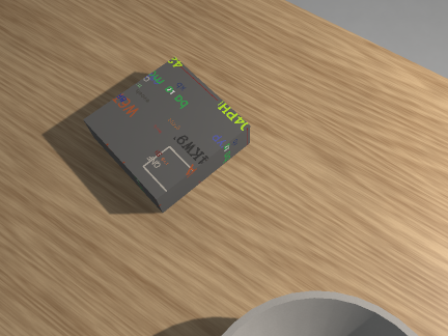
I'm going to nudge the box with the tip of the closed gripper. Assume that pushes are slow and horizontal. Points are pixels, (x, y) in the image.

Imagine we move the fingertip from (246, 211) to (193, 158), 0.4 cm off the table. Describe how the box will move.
It slides along with almost no turn.
